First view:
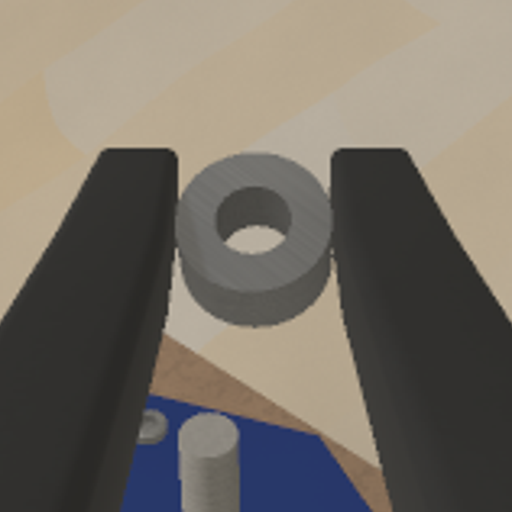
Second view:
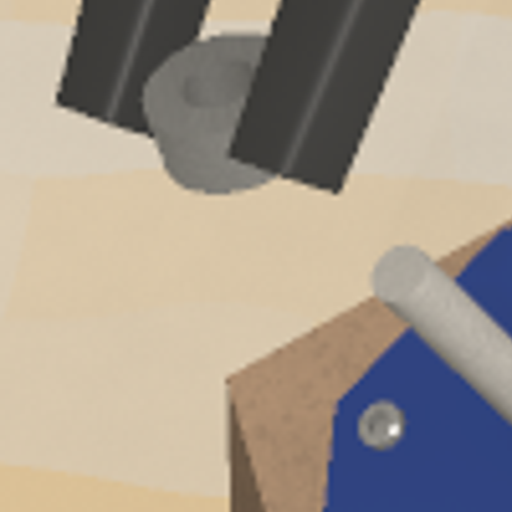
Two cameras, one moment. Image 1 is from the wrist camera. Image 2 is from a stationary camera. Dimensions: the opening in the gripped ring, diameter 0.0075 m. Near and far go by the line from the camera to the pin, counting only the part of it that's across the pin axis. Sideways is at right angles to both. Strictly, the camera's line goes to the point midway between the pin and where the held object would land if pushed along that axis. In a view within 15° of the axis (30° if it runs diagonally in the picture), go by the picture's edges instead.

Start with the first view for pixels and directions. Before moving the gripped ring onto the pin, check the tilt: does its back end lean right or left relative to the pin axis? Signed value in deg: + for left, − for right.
2
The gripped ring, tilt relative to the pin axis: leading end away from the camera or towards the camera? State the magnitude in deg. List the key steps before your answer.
If it were straight, the gripped ring would be seen about 51° from end-on
It's seen about 29° from end-on
Its back end leans 51 - 29 = 22° towards the camera, so its leading end points away from the camera
So: away, 22°
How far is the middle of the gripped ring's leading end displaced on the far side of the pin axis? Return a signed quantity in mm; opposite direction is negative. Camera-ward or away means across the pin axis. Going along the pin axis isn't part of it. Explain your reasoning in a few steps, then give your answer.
The first view: leading end at (256, 258), pin at (208, 435)
The second view: leading end at (239, 143), pin at (399, 272)
Let g be the gap along the axis, d the offset away from the first view's camera, and s the offset to the right in the first view
s ≈ 5.7 mm
In the first view it looks 16.7 mm out along the axis: 0.7 g + 0.71 d - 0.02 s = 16.7
In the second view it looks 20.1 mm out along the axis: 0.65 g - 0.29 d + 0.7 s = 20.1
Solving: g = 24.6 mm, d = -0.5 mm
So: -0.5
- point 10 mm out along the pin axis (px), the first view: (205, 365)
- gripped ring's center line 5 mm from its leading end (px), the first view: (254, 233)
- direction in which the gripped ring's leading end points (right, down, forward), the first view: [0.05, 0.67, 0.74]
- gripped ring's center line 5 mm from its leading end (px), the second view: (226, 105)
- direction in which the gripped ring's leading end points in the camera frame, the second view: [0.28, 0.73, 0.63]
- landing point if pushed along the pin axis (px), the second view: (357, 257)
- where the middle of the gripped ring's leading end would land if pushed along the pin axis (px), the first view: (260, 435)
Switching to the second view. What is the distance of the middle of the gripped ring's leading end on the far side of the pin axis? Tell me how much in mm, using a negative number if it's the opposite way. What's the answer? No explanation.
5.5
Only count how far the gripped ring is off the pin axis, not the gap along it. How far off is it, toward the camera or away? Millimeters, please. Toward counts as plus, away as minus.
-5.5 mm
